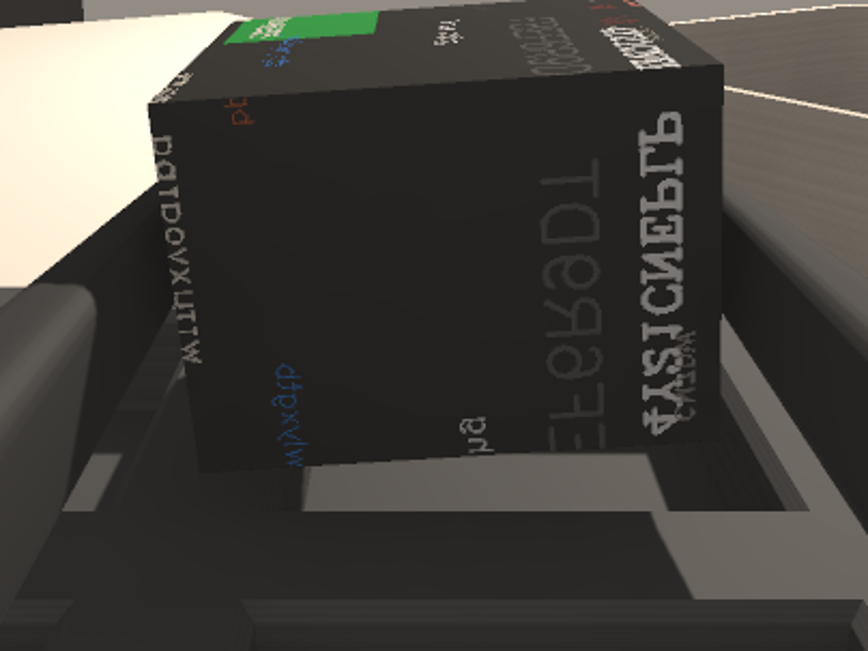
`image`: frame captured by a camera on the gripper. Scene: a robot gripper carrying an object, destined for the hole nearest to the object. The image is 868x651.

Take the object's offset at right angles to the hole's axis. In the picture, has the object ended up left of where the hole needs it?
Yes

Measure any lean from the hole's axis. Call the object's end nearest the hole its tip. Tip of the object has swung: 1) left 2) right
2

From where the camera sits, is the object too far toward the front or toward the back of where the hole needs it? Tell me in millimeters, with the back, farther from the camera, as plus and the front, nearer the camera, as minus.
-7 mm

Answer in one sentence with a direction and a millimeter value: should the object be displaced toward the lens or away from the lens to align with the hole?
It should be displaced 7 mm away from the lens.
